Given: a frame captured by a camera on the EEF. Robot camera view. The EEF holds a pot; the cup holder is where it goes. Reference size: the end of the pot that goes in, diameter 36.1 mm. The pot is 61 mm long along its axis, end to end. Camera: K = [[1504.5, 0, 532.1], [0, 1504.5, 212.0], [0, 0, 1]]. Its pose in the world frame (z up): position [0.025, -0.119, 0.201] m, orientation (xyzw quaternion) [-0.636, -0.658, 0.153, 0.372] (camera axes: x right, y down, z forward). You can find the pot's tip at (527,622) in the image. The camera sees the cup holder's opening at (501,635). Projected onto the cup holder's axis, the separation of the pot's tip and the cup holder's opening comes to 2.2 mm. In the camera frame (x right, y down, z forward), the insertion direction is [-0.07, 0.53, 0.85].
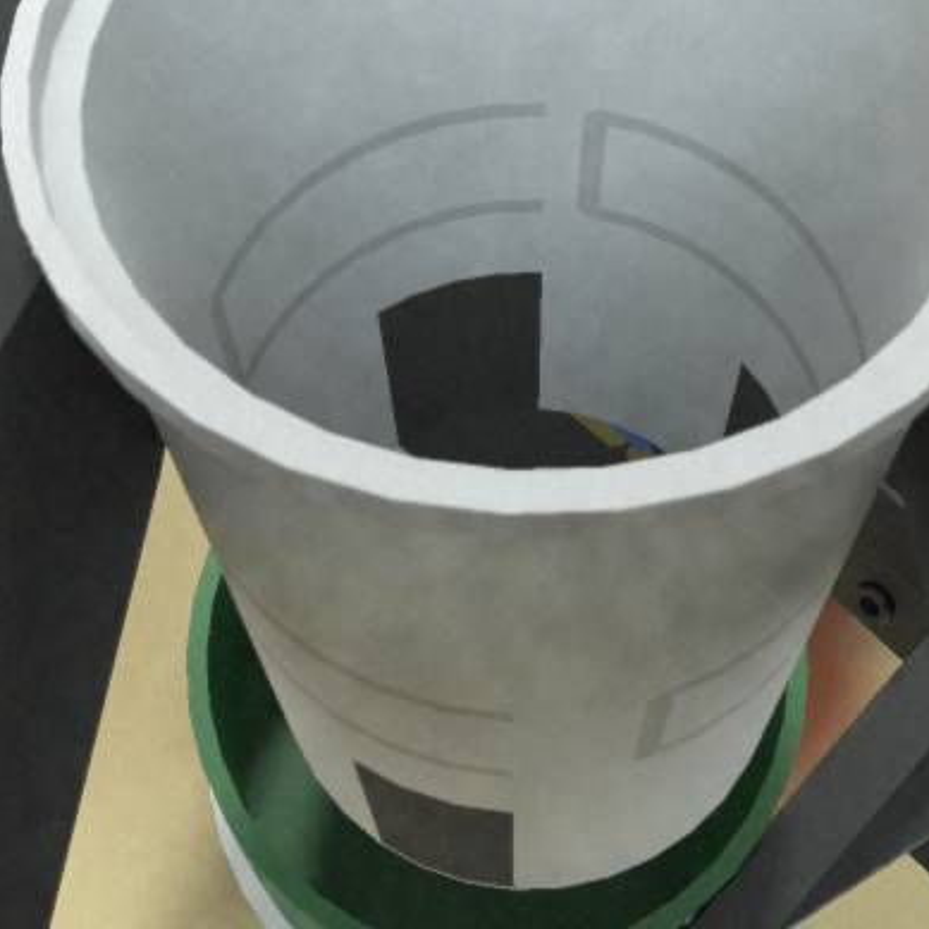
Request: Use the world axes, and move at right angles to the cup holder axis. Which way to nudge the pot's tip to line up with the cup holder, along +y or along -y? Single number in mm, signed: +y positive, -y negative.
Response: -1.8
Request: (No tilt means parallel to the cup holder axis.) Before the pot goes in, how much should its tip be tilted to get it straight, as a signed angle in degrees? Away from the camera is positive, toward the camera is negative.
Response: +4°
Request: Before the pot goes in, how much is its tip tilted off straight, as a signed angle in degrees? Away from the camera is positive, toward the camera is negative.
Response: -4°
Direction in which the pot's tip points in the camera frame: [-0.01, 0.60, 0.80]
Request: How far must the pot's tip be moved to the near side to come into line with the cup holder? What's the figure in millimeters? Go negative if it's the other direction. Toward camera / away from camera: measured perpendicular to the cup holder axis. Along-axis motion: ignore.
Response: 0.7
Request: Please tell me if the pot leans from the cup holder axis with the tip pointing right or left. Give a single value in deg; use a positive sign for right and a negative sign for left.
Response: 4
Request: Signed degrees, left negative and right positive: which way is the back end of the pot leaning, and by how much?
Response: -4°
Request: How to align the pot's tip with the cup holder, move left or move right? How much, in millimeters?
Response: Left, 1.7 mm
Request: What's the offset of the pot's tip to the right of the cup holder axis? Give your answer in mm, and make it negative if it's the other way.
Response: 1.7
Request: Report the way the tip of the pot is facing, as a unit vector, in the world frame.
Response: [-0.12, 0.30, -0.95]
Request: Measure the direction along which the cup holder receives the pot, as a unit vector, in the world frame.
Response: [-0.20, 0.24, -0.95]
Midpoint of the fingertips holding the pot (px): (533,247)
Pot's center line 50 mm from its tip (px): (533,206)
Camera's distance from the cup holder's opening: 11.5 cm
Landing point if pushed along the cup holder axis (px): (525,631)
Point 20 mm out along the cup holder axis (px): (518,542)
